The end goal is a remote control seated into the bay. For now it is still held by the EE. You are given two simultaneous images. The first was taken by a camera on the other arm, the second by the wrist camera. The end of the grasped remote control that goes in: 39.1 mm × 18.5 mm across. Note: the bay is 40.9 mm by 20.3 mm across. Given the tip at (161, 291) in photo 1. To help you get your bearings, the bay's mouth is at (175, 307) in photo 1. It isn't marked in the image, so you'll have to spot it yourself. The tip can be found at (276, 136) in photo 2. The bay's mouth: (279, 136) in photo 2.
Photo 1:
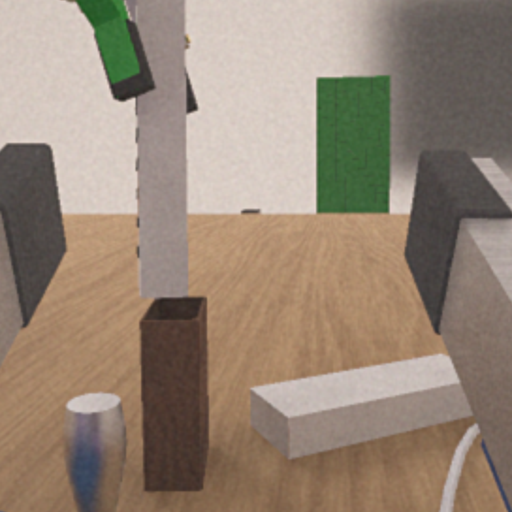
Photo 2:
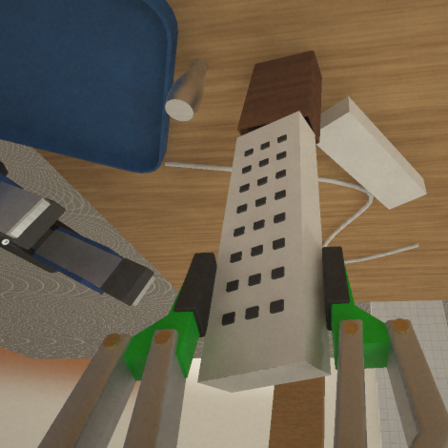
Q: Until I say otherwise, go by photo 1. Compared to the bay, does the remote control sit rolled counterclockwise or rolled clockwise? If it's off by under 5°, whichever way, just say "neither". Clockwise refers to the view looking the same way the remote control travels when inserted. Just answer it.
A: counterclockwise
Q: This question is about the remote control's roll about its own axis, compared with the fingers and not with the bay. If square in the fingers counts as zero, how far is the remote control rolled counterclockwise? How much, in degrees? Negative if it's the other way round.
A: 25
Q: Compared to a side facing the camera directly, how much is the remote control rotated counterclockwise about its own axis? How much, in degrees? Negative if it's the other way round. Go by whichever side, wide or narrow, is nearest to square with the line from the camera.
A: 3
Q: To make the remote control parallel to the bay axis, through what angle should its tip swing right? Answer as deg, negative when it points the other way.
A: 1
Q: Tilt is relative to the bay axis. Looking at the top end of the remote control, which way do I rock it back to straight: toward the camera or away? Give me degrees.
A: Toward the camera, 4°
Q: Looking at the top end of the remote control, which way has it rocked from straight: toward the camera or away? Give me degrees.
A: Away from the camera, 4°
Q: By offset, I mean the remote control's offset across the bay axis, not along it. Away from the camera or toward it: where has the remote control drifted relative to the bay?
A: Away from it
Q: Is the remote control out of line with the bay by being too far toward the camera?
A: No
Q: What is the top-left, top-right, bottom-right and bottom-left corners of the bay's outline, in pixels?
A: (158, 297), (203, 296), (196, 319), (143, 320)
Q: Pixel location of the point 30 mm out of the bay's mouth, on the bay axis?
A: (174, 236)
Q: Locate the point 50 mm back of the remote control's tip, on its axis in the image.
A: (160, 171)
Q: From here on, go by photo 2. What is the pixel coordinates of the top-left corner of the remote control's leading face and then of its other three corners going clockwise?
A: (237, 137), (299, 110), (314, 134), (255, 158)
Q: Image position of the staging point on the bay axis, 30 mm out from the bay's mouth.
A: (273, 174)
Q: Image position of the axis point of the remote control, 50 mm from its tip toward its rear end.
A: (272, 207)
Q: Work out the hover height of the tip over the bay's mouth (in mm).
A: 7 mm
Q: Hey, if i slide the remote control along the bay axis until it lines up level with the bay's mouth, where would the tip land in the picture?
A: (277, 128)
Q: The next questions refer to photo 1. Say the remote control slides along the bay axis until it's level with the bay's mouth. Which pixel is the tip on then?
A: (162, 307)
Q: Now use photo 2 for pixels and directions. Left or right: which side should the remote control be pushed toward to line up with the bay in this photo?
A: right
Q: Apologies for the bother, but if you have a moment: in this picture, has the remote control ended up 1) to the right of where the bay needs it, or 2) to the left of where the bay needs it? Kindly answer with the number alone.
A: 2
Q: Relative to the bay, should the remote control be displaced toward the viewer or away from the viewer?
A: Away from the viewer
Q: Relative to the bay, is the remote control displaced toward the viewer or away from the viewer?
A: Toward the viewer
